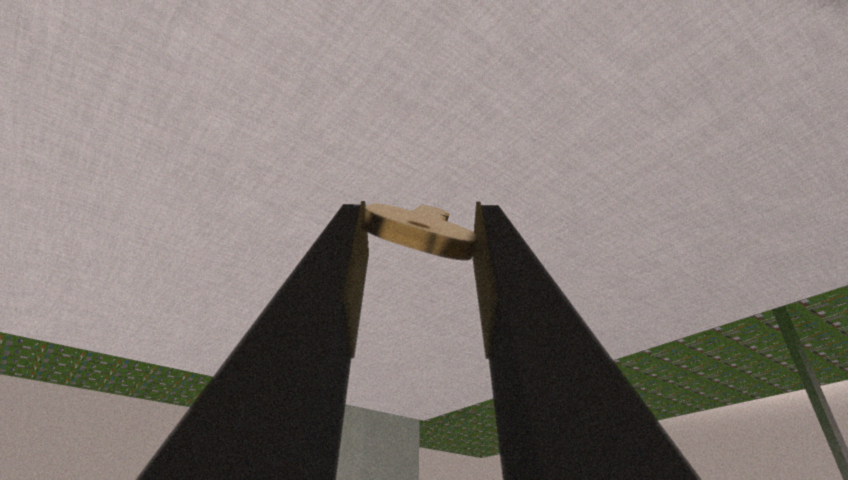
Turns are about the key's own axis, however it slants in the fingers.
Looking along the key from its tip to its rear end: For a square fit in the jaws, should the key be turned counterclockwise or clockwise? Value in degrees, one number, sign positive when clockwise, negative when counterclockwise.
15.9
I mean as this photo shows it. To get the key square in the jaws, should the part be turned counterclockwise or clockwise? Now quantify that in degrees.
Counterclockwise, 15.9°
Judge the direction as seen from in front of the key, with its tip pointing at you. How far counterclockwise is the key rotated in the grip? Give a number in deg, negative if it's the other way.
15.9
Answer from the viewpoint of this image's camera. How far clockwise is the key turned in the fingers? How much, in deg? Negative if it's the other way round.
15.9
